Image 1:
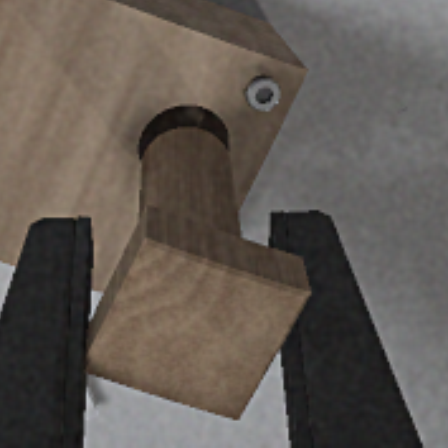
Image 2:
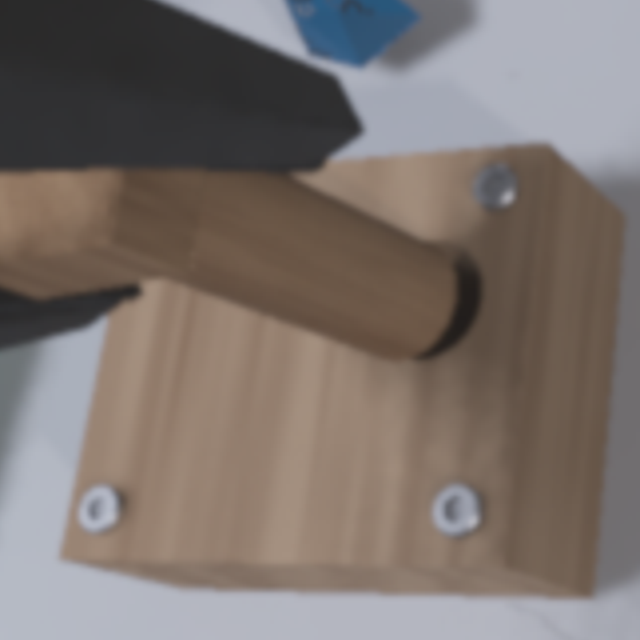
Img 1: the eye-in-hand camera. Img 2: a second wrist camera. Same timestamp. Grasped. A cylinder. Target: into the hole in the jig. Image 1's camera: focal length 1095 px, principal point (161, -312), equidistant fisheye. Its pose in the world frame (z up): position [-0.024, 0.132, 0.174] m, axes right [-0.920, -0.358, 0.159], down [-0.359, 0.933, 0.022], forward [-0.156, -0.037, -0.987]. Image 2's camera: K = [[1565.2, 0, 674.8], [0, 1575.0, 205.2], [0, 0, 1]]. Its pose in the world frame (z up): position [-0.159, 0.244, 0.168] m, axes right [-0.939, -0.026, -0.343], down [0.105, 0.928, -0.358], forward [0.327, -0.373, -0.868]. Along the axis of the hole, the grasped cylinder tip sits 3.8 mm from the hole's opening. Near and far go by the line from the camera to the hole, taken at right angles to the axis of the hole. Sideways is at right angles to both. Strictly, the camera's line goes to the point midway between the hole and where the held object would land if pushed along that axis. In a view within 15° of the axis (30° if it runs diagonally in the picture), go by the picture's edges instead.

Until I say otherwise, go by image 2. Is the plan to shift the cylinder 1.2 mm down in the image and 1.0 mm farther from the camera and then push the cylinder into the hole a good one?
No. That move goes the wrong way. Swing the cylinder's back end 6 deg up in the image and 8 deg closer to the camera, pivoting on its tip. Shift the cylinder 1.2 mm up in the image and 1.0 mm farther from the camera. Then guide it straight in.
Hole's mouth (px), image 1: (184, 146)
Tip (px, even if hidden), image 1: (186, 166)
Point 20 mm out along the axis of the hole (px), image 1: (210, 206)
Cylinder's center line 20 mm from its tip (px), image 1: (188, 225)
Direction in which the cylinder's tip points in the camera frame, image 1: [0.00, 0.02, 1.00]
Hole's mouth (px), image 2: (426, 299)
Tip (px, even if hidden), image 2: (410, 302)
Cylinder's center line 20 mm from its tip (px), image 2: (280, 247)
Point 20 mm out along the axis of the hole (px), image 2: (329, 237)
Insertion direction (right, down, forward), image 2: [0.34, 0.36, 0.87]
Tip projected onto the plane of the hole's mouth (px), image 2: (427, 313)
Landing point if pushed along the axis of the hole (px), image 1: (181, 155)
